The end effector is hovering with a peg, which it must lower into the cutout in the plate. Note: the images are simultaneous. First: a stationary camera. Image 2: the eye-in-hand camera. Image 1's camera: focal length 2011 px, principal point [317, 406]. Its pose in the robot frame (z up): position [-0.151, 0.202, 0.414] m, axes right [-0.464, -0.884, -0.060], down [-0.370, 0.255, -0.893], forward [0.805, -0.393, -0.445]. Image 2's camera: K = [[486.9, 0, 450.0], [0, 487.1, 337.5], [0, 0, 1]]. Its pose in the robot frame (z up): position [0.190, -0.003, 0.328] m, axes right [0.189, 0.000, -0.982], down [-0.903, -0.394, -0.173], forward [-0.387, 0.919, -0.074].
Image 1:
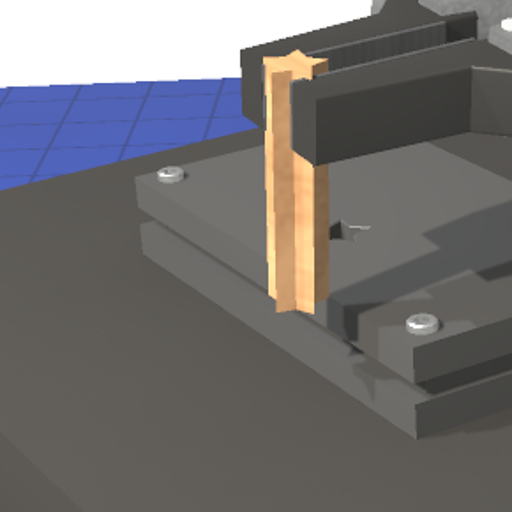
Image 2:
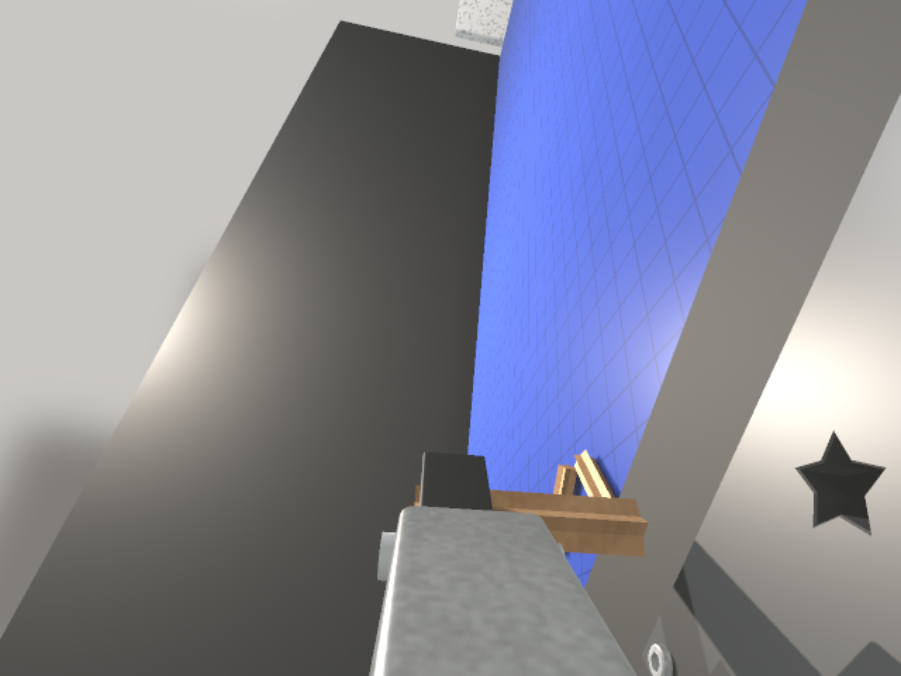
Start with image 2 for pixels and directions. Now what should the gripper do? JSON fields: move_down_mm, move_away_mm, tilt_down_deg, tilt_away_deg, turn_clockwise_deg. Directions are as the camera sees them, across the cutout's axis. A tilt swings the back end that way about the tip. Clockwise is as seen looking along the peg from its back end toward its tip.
{"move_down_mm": -10.5, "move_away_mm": -39.8, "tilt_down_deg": -5, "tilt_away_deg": -4, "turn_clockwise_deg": 0}
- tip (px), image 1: [298, 300]
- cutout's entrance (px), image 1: [337, 231]
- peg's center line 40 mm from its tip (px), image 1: [294, 77]
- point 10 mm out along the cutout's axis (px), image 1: [334, 181]
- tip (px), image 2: [636, 529]
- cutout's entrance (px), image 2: [837, 485]
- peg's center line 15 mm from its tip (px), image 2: [558, 524]
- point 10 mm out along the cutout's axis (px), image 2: [757, 472]
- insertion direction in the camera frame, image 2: [0.98, 0.17, 0.07]
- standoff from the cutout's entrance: 0.4 cm
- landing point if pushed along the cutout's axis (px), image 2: [656, 532]
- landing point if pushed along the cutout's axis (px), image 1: [299, 322]
